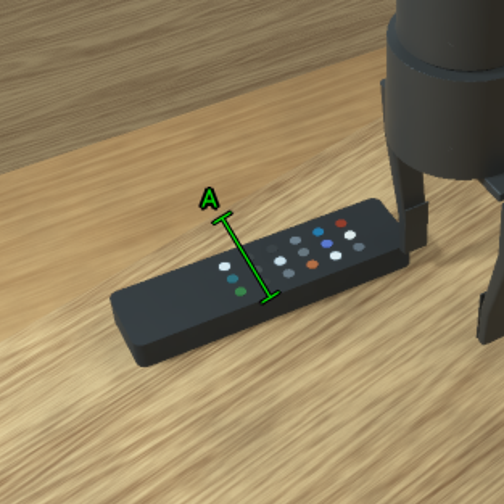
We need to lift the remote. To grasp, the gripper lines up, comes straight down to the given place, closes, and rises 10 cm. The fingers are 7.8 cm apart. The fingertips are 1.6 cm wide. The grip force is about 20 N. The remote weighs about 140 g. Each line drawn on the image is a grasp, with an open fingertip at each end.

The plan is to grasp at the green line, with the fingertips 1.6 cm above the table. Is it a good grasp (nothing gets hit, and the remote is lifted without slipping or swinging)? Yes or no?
No
